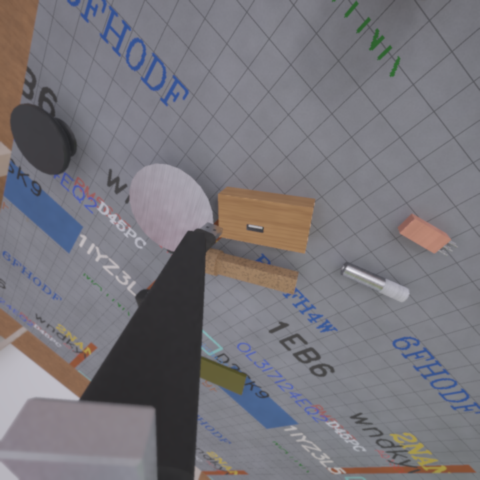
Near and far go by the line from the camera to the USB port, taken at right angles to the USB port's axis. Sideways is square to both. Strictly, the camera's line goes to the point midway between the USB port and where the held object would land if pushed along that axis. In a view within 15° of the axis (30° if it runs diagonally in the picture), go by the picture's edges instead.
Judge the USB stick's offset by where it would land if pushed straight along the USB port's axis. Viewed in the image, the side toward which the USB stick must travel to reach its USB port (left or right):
Right
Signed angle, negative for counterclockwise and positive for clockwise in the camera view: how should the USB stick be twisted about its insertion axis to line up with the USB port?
-9°
